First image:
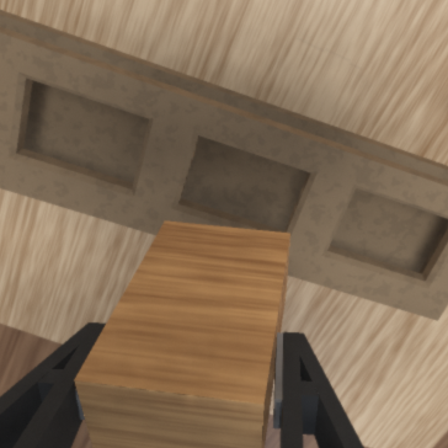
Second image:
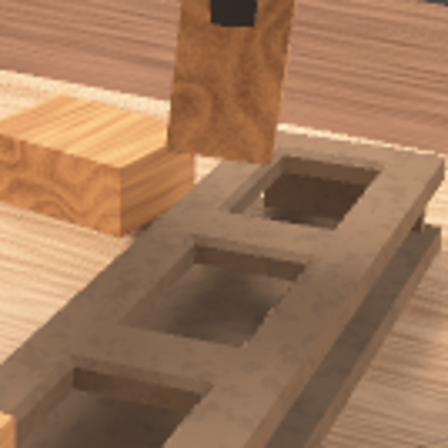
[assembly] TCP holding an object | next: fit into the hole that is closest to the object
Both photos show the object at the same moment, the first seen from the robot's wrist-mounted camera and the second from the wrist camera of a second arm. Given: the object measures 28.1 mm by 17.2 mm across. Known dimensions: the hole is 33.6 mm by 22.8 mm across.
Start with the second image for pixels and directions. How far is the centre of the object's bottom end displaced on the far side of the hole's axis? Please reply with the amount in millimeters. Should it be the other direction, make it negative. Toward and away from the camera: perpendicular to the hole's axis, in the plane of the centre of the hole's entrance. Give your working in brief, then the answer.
The second image: leading end at (228, 120), hole at (215, 286)
The first image: leading end at (227, 257), hole at (243, 190)
Let g be the gap along the axis, d the offset away from the second image's camera, and s the offset to the right in the second image
s ≈ 1.9 mm
In the second image it looks 28.0 mm out along the axis: 0.88 g + 0.47 d = 28.0
In the first image it looks -0.3 mm across the axis (right is positive): 0.96 d + 0.27 s = -0.3
Solving: g = 32.3 mm, d = -0.8 mm
Answer: -0.8

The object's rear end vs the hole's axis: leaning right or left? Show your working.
Leading end at (228, 120)
10 mm back along its center line: (234, 67)
If it were straight, that would be at (228, 65)
The difference has a component of 6.0 px right
At about 5.97 px/mm, that's 6.0 / 5.97 = 1.0 mm
Its rear end leans asin(1.0 / 10) = 6° that way, so its leading end points left
Answer: right

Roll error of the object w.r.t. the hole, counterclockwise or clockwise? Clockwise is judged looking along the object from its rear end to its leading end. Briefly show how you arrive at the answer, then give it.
Across its leading end, its midline runs from (177, 113) to (278, 127)
Matched to the hole, that would run from (181, 107) to (274, 133)
So it's rolled about 17° counterclockwise
Answer: counterclockwise

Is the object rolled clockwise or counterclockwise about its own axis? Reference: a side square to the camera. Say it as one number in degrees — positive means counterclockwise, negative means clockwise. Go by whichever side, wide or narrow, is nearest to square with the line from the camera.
-3

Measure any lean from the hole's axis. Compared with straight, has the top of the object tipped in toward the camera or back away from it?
It has tipped 6 degrees in toward the camera.

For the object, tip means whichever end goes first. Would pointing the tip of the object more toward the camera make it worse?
No
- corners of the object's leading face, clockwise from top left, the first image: (164, 220), (290, 233), (286, 291), (170, 279)
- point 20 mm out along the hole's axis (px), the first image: (236, 224)
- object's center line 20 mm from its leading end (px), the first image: (206, 322)
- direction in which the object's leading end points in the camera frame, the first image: [0.11, -0.50, 0.86]
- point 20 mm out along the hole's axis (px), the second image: (216, 183)
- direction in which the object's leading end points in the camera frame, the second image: [-0.16, 0.91, 0.38]
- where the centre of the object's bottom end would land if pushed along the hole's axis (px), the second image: (226, 288)
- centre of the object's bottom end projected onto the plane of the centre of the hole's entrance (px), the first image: (240, 196)
